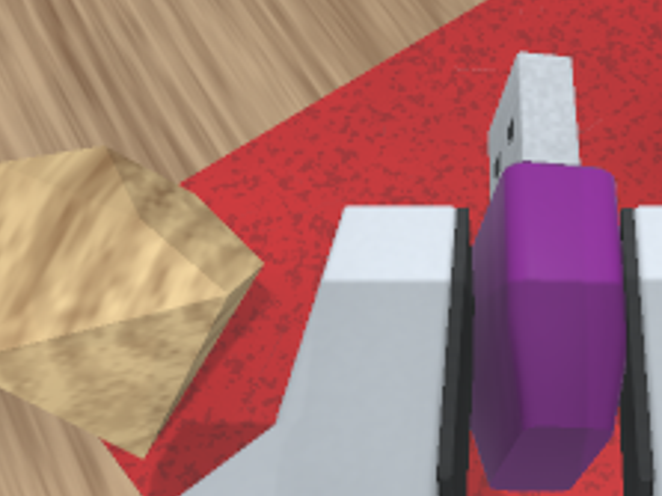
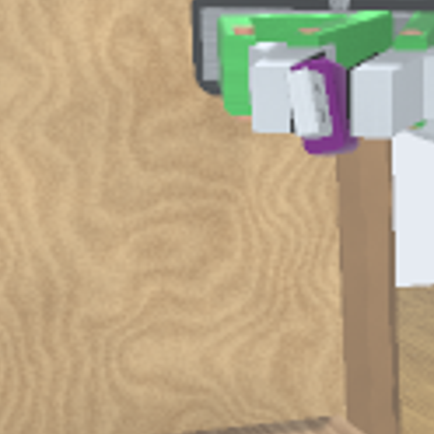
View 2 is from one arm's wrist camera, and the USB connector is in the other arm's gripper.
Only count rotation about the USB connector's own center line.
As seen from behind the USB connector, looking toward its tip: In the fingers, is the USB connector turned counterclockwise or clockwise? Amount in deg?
13.7 degrees clockwise
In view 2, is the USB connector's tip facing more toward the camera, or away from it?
toward
